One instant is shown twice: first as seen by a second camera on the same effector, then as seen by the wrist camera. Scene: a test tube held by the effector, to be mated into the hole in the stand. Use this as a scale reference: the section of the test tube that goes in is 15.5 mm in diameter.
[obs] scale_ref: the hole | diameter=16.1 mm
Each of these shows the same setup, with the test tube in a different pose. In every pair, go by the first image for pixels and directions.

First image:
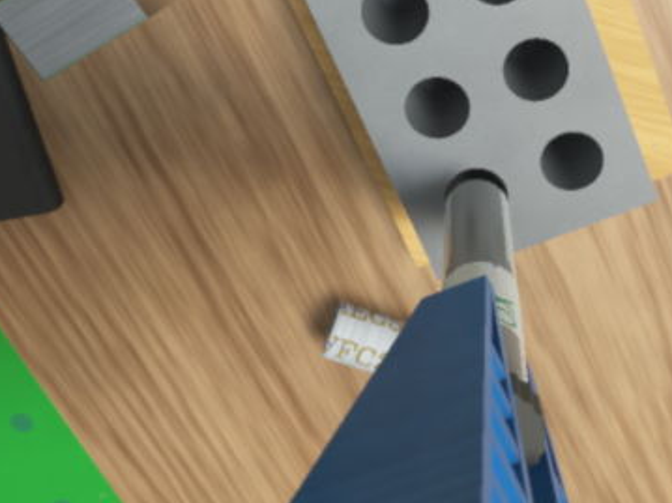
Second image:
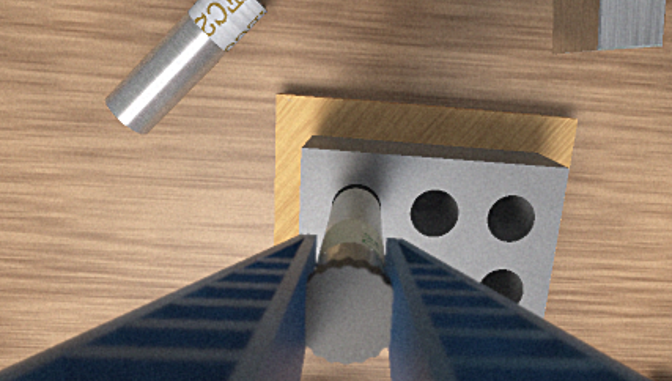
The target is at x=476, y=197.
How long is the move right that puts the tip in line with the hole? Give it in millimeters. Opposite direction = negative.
0.1
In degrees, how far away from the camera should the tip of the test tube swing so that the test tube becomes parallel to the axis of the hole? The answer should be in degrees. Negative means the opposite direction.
0
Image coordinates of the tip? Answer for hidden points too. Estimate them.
x=476, y=207
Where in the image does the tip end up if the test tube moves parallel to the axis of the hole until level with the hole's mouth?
x=476, y=197

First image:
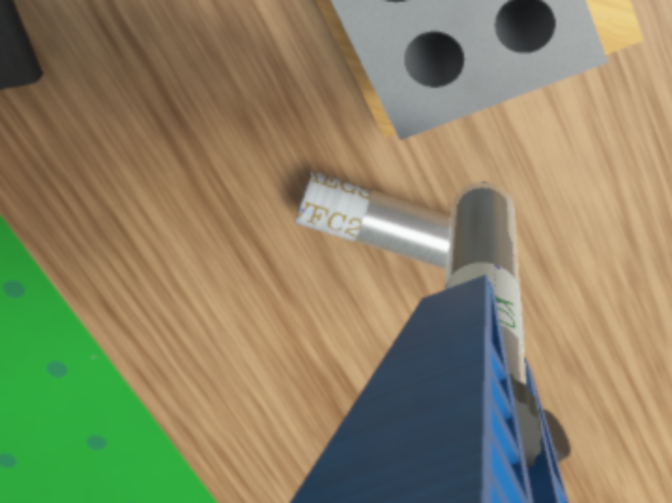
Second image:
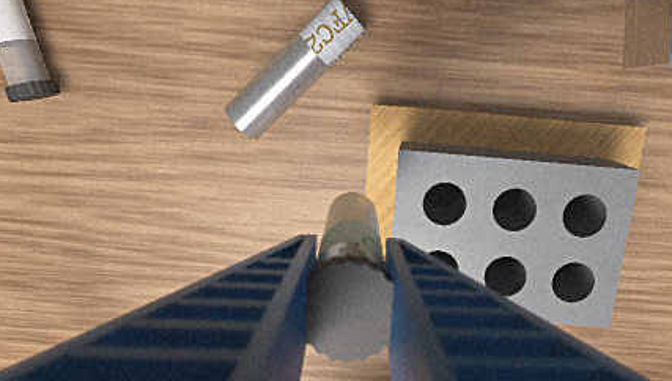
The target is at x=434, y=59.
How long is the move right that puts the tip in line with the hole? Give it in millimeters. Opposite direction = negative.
-11.9
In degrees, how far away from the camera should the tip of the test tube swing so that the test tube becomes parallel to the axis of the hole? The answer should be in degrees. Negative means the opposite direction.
-5
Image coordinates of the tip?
x=482, y=208
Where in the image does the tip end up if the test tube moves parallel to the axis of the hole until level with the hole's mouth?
x=479, y=153

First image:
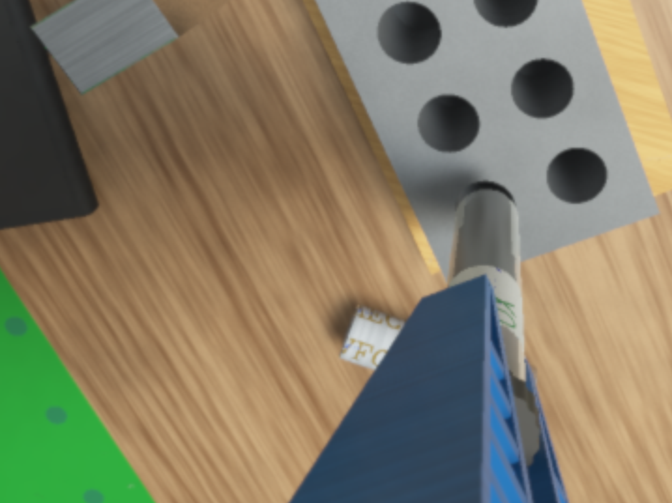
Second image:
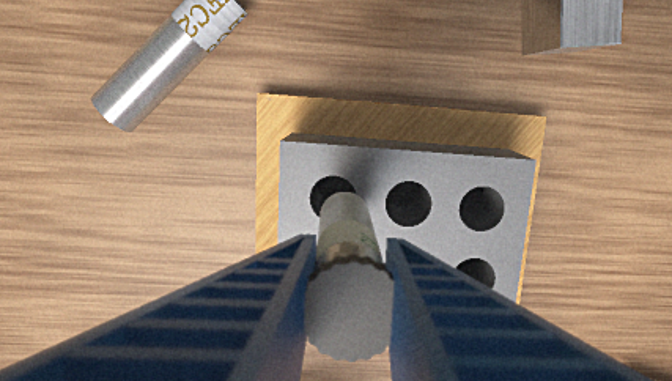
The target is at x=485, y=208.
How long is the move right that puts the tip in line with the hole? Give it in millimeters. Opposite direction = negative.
-0.3
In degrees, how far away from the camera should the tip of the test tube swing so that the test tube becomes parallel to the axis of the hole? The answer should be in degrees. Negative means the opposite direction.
-2
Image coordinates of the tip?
x=486, y=217
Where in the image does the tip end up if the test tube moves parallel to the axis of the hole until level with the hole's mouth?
x=487, y=192
